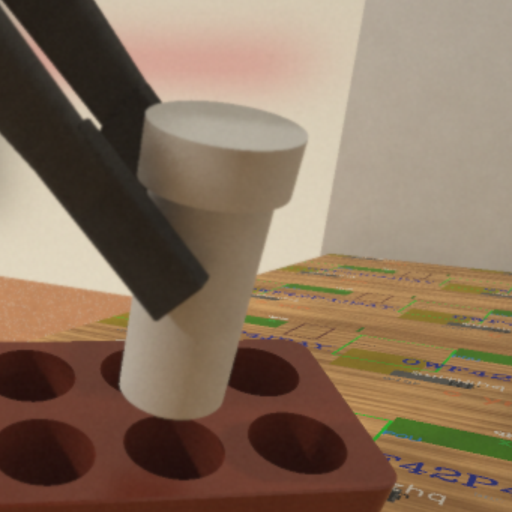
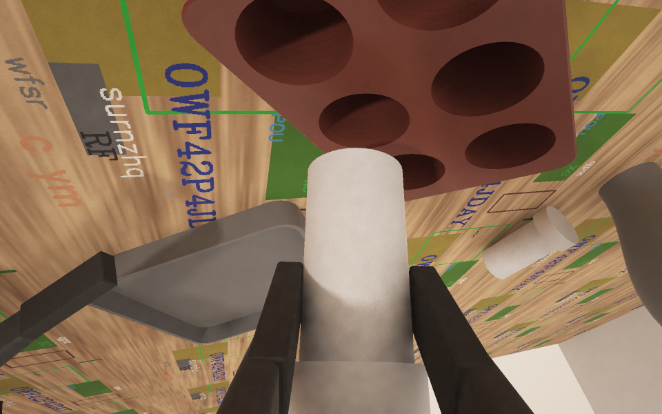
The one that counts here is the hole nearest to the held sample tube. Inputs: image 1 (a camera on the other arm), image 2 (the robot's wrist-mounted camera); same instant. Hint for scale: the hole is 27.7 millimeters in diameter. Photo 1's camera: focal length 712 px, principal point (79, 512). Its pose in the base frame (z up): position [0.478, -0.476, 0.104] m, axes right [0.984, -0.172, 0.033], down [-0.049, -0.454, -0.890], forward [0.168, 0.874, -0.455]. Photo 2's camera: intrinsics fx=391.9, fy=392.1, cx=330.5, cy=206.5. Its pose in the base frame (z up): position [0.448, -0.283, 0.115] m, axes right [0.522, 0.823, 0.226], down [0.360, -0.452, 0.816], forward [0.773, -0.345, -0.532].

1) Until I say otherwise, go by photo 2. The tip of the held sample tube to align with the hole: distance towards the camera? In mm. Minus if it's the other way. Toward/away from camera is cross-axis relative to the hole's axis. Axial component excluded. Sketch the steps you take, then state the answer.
Photo 2: leading end at (354, 170), hole at (363, 123)
Photo 1: leading end at (170, 391), hole at (174, 446)
Let g be the gap along the axis, d the offset away from photo 2's camera, and s the offset to the right in photo 2
s ≈ -2.7 mm
In photo 2 it looks 12.6 mm out along the axis: 0.81 g + 0.59 d + 0.01 s = 12.6
In photo 1 it looks -3.8 mm across the axis (right is positive): 1.0 d + 0.09 s = -3.8
Solving: g = 18.2 mm, d = -3.6 mm
Final answer: -3.6
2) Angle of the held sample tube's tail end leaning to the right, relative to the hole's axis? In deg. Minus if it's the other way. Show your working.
Leading end at (354, 170)
50 mm back along its center line: (356, 363)
If it were straight, that would be at (354, 363)
The difference has a component of 1.7 px to the right
At about 4.42 px/mm, that's 1.7 / 4.42 = 0.4 mm
Its tail end leans asin(0.4 / 50) = 0° that way
Final answer: 0
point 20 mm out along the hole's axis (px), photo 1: (188, 383)
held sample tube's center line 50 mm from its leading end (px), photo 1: (214, 183)
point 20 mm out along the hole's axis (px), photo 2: (364, 182)
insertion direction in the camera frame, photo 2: [0.03, -0.91, 0.41]
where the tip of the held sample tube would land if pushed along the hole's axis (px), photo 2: (354, 117)
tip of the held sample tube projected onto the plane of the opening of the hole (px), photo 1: (159, 448)
